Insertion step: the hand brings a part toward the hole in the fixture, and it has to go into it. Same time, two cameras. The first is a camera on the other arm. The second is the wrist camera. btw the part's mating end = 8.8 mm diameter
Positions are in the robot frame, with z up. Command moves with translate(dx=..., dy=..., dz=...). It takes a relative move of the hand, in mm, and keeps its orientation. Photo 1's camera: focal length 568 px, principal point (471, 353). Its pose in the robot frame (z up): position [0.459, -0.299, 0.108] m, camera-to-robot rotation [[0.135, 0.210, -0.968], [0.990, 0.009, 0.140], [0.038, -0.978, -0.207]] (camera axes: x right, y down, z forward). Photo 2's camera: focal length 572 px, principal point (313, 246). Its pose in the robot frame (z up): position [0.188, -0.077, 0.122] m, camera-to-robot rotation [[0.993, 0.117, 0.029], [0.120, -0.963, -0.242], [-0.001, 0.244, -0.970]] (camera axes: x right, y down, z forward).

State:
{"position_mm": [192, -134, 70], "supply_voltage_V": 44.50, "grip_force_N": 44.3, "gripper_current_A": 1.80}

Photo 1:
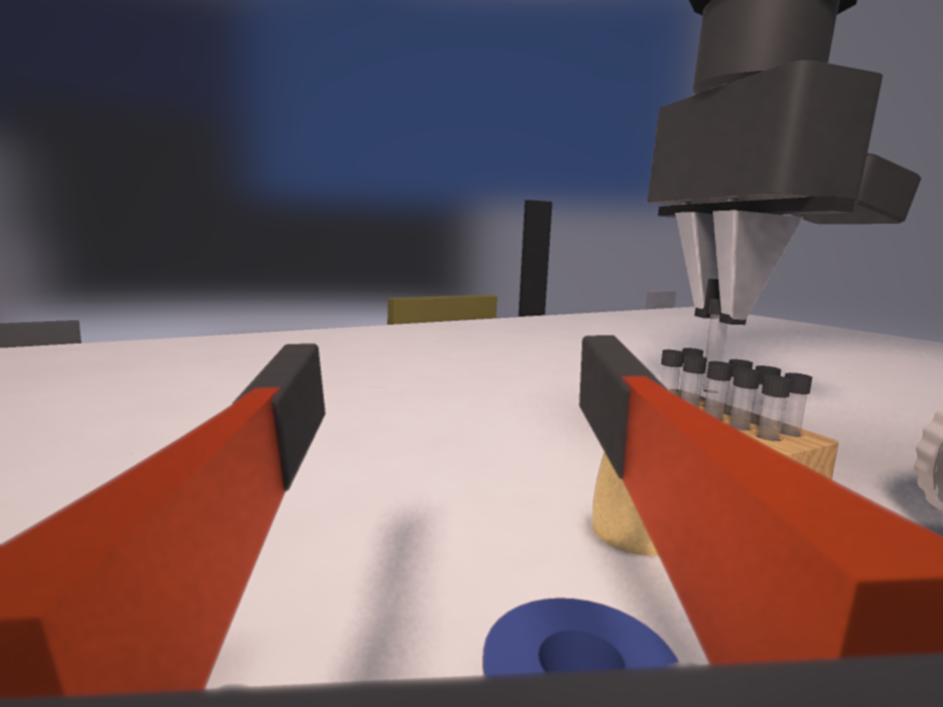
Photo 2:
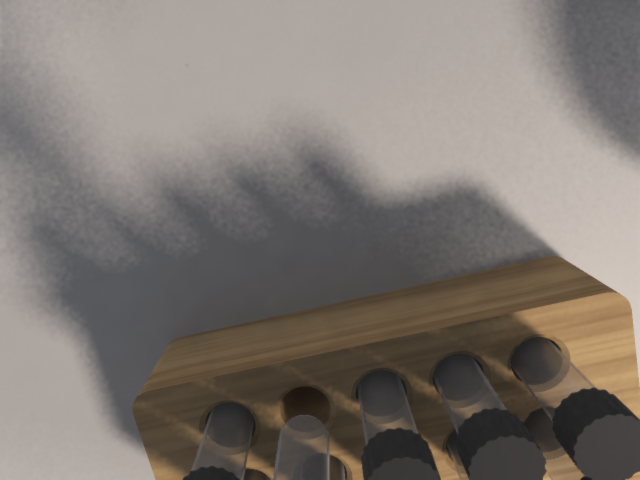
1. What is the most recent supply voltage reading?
44.50 V
